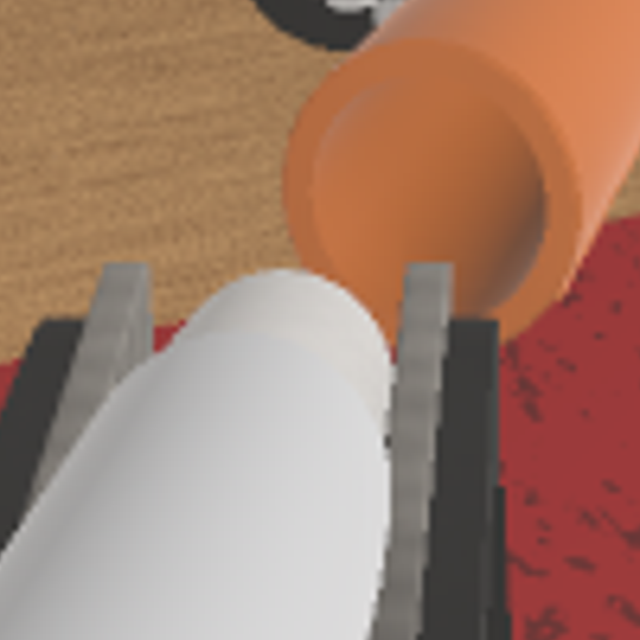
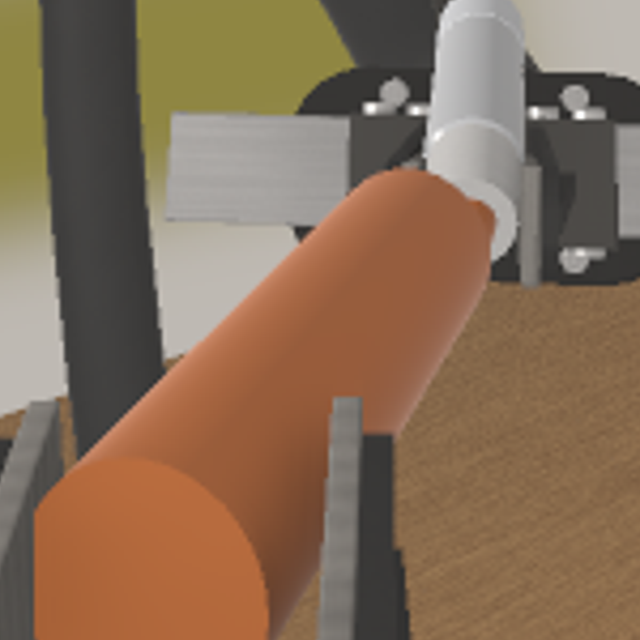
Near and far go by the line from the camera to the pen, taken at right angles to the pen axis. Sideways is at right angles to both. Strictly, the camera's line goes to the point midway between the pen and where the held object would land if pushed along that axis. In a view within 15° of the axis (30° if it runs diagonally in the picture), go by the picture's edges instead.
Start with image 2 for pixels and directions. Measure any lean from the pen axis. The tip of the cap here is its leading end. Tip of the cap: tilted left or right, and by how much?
Right by 13.0°
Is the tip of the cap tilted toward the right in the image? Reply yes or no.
yes
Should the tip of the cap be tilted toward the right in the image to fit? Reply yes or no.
no
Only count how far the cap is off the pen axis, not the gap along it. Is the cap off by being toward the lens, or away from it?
Toward the lens, 4.4 mm.
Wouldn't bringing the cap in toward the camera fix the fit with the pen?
No
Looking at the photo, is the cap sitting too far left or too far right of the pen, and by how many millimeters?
Too far left, 5.8 mm
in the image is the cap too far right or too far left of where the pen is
too far left
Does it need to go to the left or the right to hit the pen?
right
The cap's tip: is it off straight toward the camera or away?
Away, by 7.5°.
